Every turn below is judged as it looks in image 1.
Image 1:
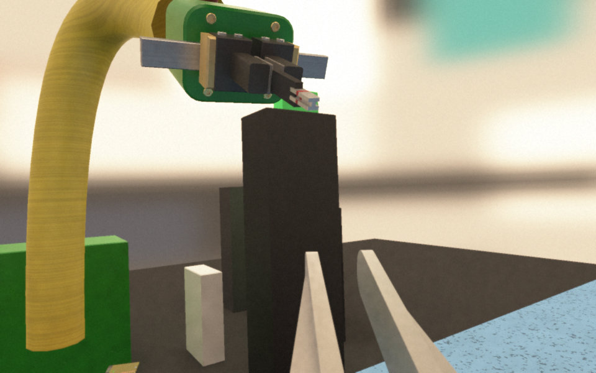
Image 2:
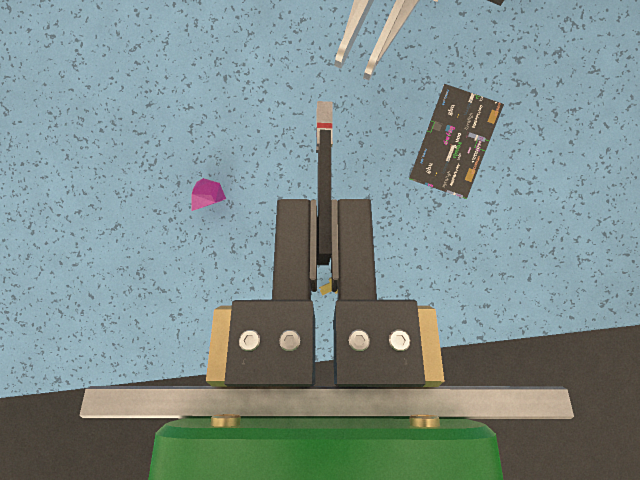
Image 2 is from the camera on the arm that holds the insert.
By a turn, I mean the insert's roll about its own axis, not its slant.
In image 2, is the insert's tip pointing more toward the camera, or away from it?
Away
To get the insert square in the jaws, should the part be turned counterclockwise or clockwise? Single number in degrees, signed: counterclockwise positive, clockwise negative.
-4
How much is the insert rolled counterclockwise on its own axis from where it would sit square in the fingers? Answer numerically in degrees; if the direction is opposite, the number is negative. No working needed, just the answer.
4
